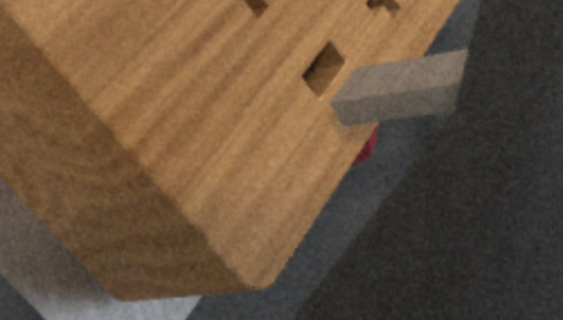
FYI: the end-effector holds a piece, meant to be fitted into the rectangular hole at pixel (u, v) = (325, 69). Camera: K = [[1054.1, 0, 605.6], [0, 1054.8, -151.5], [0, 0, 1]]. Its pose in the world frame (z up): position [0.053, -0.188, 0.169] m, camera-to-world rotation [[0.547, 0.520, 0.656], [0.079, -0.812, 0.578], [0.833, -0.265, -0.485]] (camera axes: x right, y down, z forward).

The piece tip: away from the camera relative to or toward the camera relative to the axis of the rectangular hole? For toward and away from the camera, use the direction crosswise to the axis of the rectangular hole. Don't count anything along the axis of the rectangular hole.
Toward
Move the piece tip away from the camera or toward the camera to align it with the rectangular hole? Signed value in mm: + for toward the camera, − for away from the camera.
-6
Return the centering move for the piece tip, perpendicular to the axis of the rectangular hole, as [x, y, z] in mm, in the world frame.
[2.7, 6.9, 0.0]
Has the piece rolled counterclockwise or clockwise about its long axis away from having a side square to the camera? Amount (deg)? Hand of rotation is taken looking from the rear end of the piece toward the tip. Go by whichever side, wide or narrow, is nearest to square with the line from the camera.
33.3 degrees counterclockwise
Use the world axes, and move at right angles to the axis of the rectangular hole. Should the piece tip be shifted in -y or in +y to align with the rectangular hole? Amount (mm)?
7 mm +y
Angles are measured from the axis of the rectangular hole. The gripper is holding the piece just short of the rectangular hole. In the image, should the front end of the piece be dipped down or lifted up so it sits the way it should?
down
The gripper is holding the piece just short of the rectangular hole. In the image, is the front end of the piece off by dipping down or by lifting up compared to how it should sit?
up
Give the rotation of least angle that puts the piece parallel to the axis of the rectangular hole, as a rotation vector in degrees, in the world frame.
[1, -7, 0]
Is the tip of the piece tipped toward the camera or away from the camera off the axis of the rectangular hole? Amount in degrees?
6.3 degrees toward
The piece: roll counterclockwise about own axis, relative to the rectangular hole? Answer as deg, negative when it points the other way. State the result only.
-4.1
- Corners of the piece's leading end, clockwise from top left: (356, 67), (369, 91), (343, 127), (329, 102)
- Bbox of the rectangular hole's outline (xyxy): [302, 39, 347, 99]
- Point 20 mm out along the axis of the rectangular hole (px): (427, 45)
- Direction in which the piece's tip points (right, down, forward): [-0.89, 0.21, 0.39]
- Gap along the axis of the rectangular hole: 10 mm
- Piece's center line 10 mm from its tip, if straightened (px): (403, 85)
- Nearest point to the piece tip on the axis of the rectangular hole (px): (373, 57)
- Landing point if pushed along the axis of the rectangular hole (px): (300, 107)
